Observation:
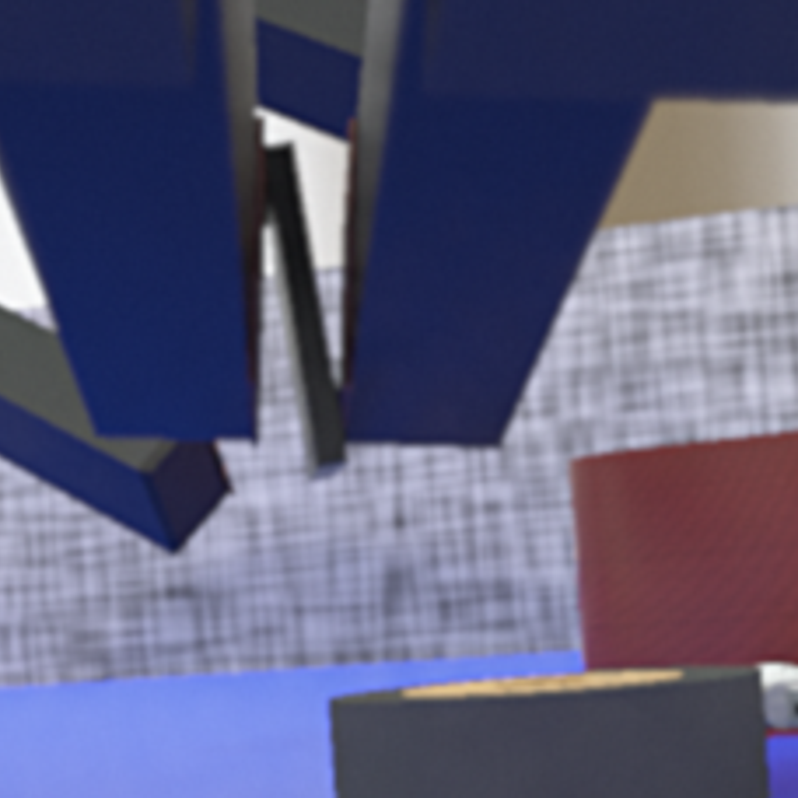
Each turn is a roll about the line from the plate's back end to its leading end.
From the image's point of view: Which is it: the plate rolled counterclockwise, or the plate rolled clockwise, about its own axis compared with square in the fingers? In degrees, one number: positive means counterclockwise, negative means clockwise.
12
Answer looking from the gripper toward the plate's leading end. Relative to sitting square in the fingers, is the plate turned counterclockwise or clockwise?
counterclockwise
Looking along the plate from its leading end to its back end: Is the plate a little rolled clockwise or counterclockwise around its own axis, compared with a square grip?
clockwise
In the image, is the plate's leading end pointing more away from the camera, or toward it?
away
